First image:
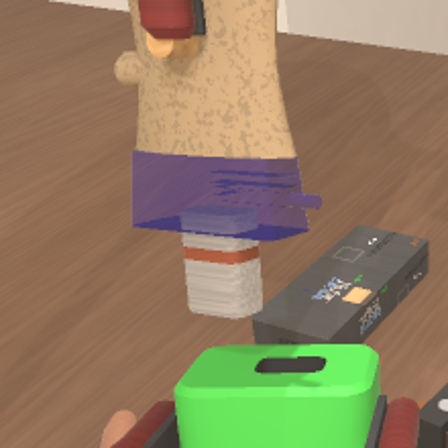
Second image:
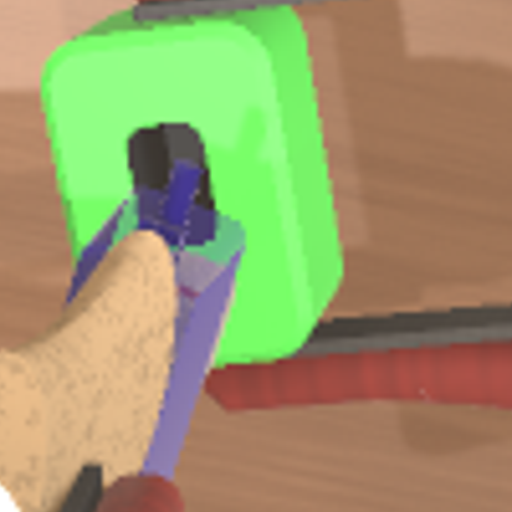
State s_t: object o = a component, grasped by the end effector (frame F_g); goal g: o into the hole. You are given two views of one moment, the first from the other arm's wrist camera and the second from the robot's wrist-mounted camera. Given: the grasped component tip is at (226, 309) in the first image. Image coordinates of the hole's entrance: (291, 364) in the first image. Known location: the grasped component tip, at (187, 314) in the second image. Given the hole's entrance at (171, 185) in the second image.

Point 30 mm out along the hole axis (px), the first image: (278, 200)
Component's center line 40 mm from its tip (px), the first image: (206, 71)
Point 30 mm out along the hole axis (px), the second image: (84, 270)
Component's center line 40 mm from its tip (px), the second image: (44, 467)
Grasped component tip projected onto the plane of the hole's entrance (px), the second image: (215, 280)
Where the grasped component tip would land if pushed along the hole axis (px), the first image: (232, 370)

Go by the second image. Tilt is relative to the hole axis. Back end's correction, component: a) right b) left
a

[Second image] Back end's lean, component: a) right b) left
b

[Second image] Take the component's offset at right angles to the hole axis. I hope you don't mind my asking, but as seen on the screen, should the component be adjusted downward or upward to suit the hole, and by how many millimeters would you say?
Upward, 9 mm

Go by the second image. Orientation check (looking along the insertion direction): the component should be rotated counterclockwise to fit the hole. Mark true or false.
True

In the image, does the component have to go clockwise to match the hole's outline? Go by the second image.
No.

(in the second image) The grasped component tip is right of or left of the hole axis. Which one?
Right

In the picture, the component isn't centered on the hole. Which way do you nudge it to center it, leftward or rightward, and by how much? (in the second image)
Leftward, 4 mm
